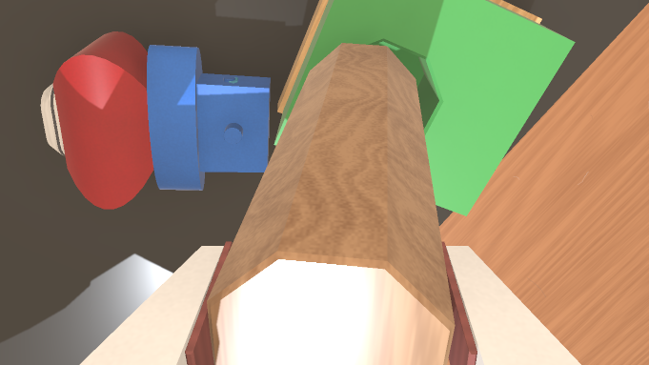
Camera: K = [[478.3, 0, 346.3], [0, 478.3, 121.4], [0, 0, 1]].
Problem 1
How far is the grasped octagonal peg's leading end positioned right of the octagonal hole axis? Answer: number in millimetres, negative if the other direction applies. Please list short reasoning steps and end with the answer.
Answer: Tip at [361, 94], octagonal hole at [380, 101]
Gap along the axis ≈ 1.8 mm
Pushed straight in, it lands at [360, 92]
Its miss has a component of 17.6 px left
Scale that way ≈ 3.19 px/mm
Offset = 17.6 / 3.19 = 5.5 mm
So: -5.5

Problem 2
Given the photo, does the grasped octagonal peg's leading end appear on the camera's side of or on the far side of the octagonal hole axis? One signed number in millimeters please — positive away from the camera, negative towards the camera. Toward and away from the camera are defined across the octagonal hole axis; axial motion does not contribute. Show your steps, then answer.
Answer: Tip at [361, 94], octagonal hole at [380, 101]
Gap along the axis ≈ 1.8 mm
Pushed straight in, it lands at [360, 92]
Its miss has a component of 12.6 px towards the camera
Scale that way ≈ 2.99 px/mm
Offset = 12.6 / 2.99 = 4.2 mm
So: -4.2

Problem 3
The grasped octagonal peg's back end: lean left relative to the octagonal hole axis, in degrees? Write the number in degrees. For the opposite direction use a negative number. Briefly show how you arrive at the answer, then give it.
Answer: Tip at [361, 94]
50 mm back along its center line: [349, 180]
If it were straight, that would be at [372, 173]
The difference has a component of 24.1 px left
At about 4.68 px/mm, that's 24.1 / 4.68 = 5.1 mm
Its back end leans asin(5.1 / 50) = 6° that way, so its tip points right
So: 6

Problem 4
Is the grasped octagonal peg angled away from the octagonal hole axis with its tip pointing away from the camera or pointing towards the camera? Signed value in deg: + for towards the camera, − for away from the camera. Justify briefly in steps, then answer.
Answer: Tip at [361, 94]
50 mm back along its center line: [349, 180]
If it were straight, that would be at [372, 173]
The difference has a component of 3.5 px away from the camera
At about 4.11 px/mm, that's 3.5 / 4.11 = 0.9 mm
Its back end leans asin(0.9 / 50) = 1° that way, so its tip points towards the camera
So: 1
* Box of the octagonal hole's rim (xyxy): [323, 44, 437, 152]
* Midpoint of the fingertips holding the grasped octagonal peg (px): [335, 267]
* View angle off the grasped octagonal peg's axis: 22°
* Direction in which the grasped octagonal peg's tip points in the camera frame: [0.08, -0.42, 0.90]
